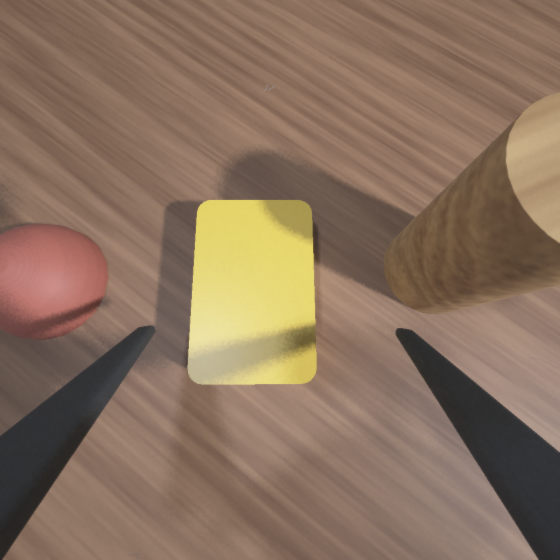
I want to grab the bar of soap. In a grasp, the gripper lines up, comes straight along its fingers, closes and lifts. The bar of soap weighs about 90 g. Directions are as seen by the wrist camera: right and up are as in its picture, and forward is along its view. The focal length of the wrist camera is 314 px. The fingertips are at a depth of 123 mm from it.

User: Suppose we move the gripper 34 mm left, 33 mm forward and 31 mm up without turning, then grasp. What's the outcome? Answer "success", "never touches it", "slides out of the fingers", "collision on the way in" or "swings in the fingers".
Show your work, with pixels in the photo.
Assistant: Open fingertips: (112, 256) and (302, 259)
Their height above the table: 13 mm
Way in: a finger hits the bar of soap at (306, 272).
Answer: collision on the way in

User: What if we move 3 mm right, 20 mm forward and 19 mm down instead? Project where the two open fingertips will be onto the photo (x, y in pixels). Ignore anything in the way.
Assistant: (178, 364) and (384, 366)

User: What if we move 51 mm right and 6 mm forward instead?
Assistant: (285, 327) and (513, 329)

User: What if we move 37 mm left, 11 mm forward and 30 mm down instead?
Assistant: (78, 395) and (300, 396)

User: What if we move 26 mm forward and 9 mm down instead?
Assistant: (176, 339) and (375, 341)

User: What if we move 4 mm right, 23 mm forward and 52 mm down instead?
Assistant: (183, 433) and (386, 434)
